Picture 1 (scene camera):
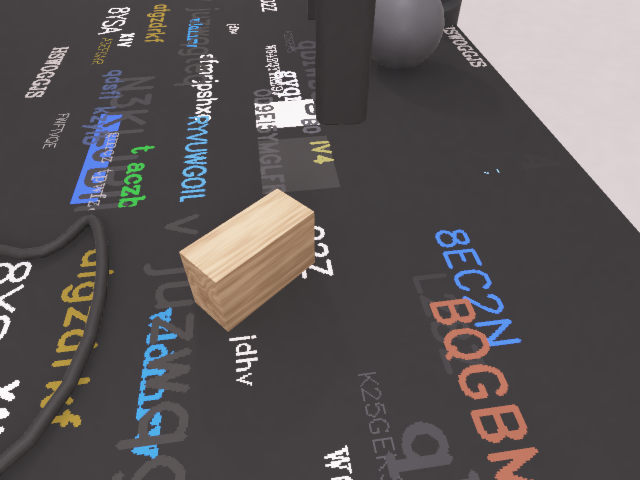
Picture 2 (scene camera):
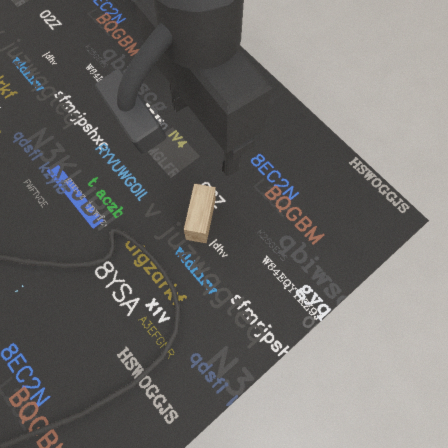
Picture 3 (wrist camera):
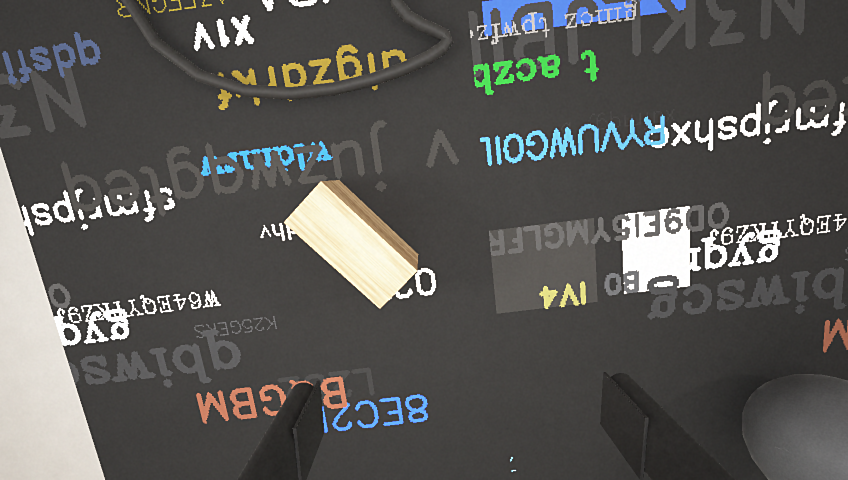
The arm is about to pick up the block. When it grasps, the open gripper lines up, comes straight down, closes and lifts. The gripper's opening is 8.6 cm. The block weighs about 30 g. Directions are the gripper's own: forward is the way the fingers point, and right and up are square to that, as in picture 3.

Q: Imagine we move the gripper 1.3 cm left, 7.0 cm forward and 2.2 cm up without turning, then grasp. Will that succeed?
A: No
